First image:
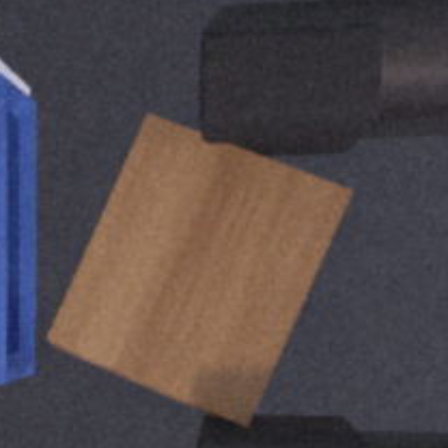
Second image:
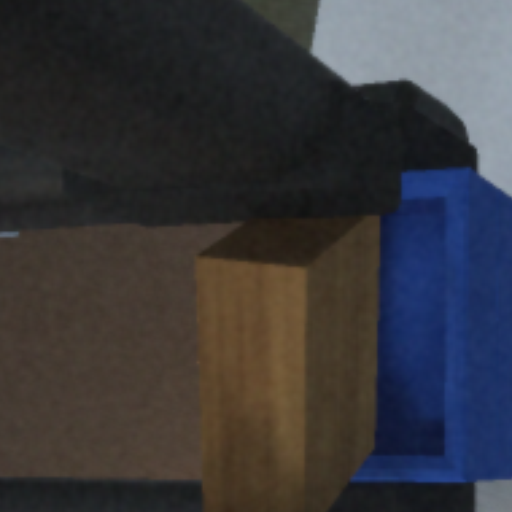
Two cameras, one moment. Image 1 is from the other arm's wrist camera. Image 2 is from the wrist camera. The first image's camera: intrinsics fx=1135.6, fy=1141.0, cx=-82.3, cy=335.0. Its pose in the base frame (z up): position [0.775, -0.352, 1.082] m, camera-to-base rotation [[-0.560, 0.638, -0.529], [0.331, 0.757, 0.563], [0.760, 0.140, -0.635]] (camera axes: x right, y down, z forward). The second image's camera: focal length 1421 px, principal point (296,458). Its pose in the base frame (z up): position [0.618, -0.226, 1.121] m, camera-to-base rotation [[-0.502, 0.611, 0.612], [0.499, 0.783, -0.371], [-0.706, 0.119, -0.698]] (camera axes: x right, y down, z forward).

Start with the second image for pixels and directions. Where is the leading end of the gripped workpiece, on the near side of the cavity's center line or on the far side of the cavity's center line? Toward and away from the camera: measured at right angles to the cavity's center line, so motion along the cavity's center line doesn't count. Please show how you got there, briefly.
The second image: leading end at (330,324), cavity at (388,326)
The first image: leading end at (100,234), cavity at (21,233)
Let g be the gap along the axis, d the offset away from the second image's camera, and s the offset downward in the second image
s ≈ 1.2 mm
In the second image it looks 5.6 mm out along the axis: 0.33 g + 0.94 d - 0.01 s = 5.6
In the first image it looks 8.3 mm out along the axis: 0.98 g - 0.19 d - 0.06 s = 8.3
Solving: g = 9.1 mm, d = 2.8 mm
=> far side
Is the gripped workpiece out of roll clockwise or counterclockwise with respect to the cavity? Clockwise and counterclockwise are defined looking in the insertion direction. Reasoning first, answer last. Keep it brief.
Across its leading end, its midline runs from (284,319) to (377,330)
Matched to the cavity, that would run from (284,326) to (377,323)
So it's rolled about 8° clockwise
=> clockwise
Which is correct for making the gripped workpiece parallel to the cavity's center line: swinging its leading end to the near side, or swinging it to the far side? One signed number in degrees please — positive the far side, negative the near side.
-7
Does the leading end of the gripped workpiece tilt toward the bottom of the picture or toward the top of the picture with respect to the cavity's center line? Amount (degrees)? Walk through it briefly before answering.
Leading end at (330,324)
20 mm back along its center line: (257,397)
If it were straight, that would be at (247,305)
The difference has a component of 87.2 px toward the bottom of the picture
At about 11.66 px/mm, that's 87.2 / 11.66 = 7.5 mm
Its rear end leans asin(7.5 / 20) = 22° that way, so its leading end points toward the top of the picture
=> 22° up
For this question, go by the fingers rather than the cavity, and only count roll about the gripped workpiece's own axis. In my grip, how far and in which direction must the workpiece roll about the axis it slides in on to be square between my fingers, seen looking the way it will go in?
8° counterclockwise
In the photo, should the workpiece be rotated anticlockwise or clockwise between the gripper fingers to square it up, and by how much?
It should be rotated 8° anticlockwise between the fingers.
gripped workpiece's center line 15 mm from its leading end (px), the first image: (235,290)
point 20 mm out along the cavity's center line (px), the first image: (208,230)
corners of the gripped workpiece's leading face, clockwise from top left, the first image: (147,112), (149,138), (56,347), (46,339)
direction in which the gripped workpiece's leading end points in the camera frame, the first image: [-0.89, -0.40, 0.24]
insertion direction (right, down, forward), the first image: [-0.96, -0.01, 0.29]
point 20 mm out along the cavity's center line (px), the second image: (318,309)
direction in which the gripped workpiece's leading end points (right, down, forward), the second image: [0.34, -0.39, 0.86]
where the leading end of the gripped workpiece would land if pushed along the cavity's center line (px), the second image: (361,331)
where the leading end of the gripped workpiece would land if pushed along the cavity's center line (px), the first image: (15,236)
